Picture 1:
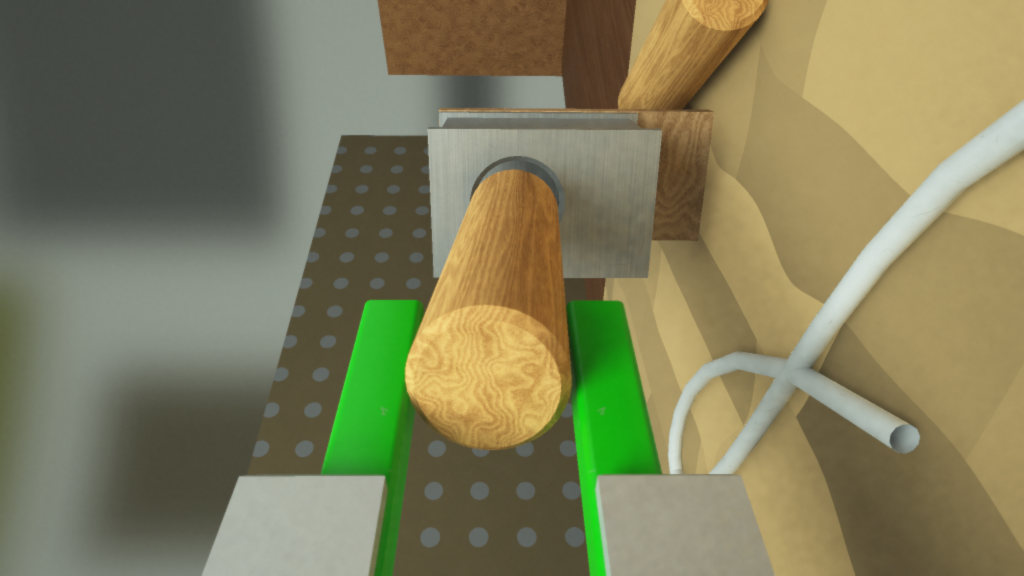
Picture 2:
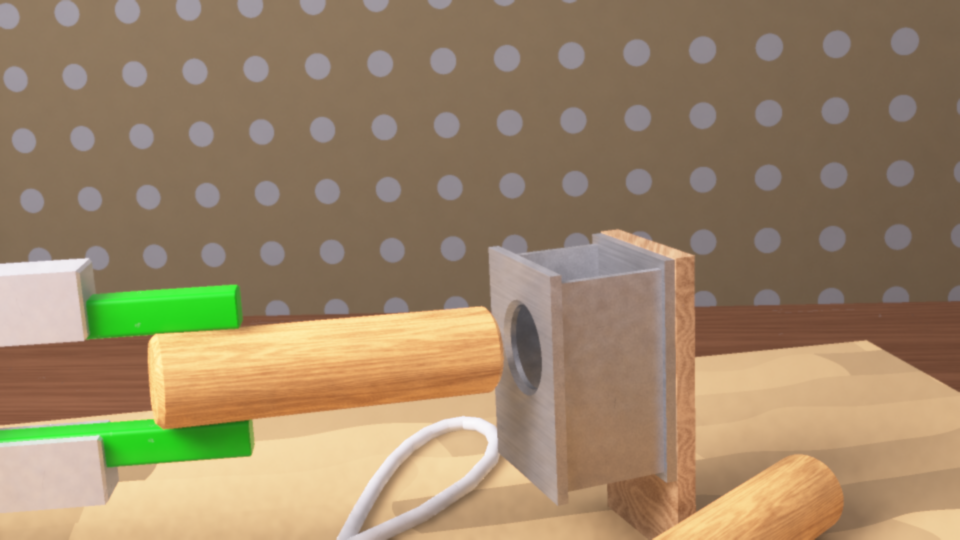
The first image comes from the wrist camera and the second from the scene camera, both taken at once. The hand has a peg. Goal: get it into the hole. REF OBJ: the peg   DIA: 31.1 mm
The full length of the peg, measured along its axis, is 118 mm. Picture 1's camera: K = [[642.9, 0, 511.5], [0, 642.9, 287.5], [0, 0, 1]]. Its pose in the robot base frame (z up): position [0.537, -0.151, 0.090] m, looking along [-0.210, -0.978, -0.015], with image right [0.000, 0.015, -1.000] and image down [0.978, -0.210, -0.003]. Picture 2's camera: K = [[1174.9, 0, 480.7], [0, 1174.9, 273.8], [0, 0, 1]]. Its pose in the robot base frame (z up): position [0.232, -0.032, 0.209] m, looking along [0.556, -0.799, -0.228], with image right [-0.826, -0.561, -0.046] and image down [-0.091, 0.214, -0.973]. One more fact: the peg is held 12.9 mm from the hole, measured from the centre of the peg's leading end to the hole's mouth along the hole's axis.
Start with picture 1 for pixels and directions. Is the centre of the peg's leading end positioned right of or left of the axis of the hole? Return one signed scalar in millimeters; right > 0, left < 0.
-1

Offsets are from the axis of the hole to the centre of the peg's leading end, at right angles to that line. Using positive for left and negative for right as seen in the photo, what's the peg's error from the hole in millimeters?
+1 mm

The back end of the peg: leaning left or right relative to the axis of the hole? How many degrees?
3.3 deg left
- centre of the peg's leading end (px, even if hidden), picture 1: (513, 212)
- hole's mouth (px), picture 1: (517, 203)
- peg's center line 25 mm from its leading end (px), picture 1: (510, 233)
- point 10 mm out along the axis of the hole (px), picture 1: (518, 211)
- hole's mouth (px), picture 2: (522, 347)
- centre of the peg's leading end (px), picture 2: (489, 349)
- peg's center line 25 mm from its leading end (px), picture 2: (423, 355)
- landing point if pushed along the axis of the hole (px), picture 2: (522, 343)
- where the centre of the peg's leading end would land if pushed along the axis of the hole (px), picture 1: (513, 202)

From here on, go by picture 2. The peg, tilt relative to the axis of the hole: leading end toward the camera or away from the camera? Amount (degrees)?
1.1 deg away

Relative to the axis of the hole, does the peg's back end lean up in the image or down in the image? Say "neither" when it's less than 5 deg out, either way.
neither
